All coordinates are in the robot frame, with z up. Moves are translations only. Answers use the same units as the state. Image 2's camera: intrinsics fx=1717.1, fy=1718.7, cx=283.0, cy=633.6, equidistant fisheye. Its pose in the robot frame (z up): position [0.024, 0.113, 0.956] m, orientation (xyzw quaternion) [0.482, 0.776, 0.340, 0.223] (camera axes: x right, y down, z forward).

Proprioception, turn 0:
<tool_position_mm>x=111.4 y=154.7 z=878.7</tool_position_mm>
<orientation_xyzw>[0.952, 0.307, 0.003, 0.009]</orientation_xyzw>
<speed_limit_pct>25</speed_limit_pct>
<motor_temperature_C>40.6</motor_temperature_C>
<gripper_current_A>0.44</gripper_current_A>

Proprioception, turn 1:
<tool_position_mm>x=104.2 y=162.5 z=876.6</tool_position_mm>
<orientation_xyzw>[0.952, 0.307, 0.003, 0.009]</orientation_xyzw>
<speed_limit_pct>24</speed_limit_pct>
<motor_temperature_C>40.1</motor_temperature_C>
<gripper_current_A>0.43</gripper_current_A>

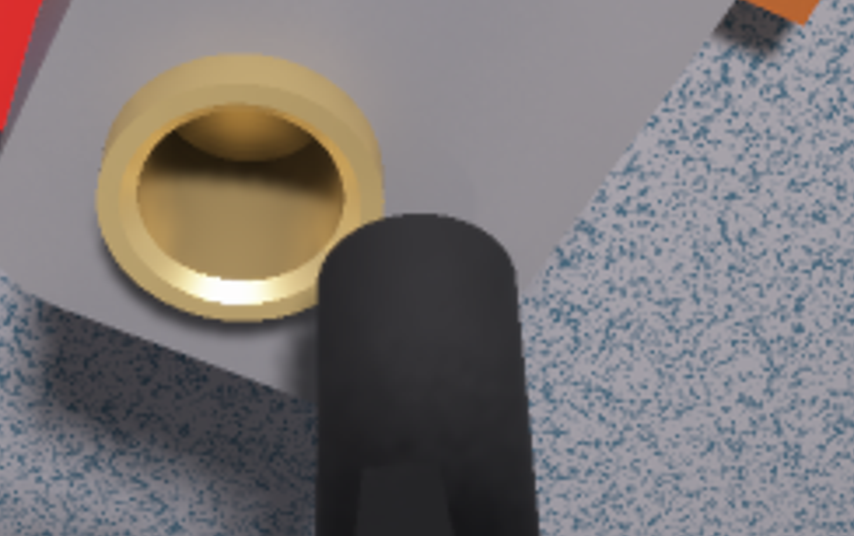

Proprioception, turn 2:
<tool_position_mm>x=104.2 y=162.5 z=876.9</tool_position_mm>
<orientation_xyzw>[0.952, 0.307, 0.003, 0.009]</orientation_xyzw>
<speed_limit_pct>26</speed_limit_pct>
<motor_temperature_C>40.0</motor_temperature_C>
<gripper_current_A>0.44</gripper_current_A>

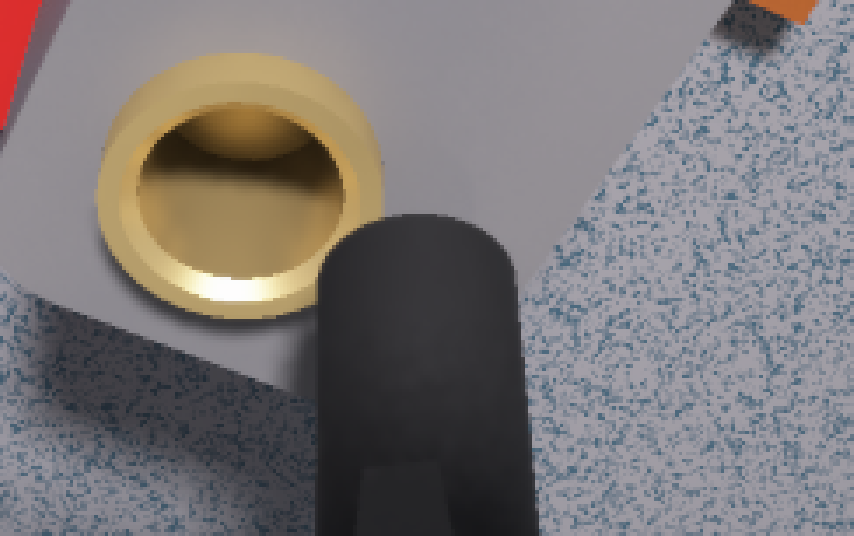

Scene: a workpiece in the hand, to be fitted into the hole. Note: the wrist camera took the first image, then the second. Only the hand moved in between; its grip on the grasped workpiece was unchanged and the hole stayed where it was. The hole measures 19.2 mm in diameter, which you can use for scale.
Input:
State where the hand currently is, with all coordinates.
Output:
x=104.2 y=162.5 z=876.9

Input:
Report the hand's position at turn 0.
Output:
x=111.4 y=154.7 z=878.7

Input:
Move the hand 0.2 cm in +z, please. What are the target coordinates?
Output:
x=104.2 y=162.5 z=878.9
